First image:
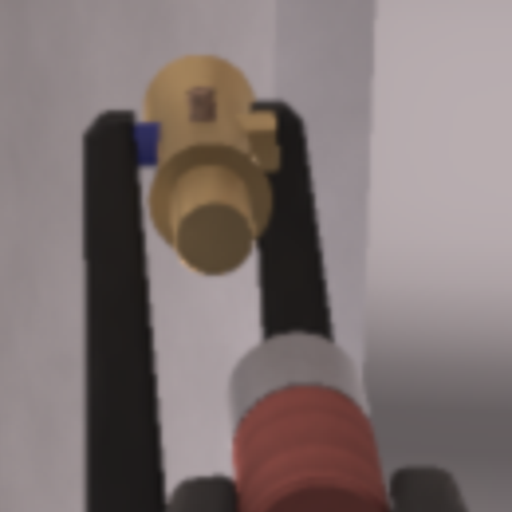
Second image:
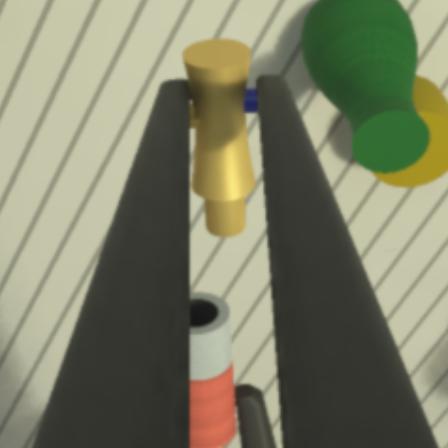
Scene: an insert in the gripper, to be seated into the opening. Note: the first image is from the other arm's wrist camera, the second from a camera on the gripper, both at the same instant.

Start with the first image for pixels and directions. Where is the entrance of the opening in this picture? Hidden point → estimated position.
[295, 396]

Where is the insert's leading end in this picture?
[214, 239]

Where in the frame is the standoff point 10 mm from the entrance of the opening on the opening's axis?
[286, 342]

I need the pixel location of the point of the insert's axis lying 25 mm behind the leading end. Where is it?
[201, 127]

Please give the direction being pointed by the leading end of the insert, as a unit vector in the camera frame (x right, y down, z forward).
[0.07, 0.52, -0.85]

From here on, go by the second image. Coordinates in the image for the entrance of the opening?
[195, 313]

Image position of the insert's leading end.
[225, 226]

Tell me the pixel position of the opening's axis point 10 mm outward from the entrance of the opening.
[191, 259]

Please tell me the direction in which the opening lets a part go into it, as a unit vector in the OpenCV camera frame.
[0.05, 0.85, 0.52]

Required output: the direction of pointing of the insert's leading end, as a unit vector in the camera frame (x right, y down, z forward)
[0.05, 0.86, 0.51]

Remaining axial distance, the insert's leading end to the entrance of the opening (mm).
9 mm

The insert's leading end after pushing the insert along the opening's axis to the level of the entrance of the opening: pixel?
[228, 274]

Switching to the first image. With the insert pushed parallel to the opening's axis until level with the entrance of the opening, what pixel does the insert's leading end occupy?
[219, 285]

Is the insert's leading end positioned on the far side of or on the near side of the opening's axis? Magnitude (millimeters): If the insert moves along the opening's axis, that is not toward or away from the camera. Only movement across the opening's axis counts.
near side, 10 mm

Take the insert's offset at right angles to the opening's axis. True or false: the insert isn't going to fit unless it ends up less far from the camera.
False
